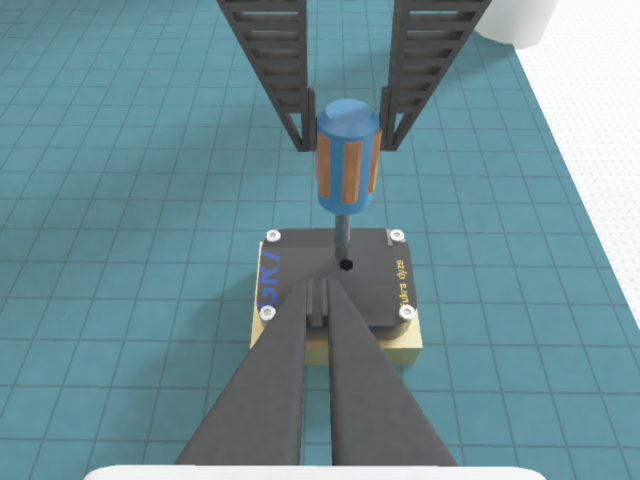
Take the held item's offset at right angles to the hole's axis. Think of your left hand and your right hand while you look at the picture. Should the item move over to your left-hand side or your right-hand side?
It should move over to the right-hand side.
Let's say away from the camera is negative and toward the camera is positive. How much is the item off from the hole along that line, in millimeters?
-2.7 mm
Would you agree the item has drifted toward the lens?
No
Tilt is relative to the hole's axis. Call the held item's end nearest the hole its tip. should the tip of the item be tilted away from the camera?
yes
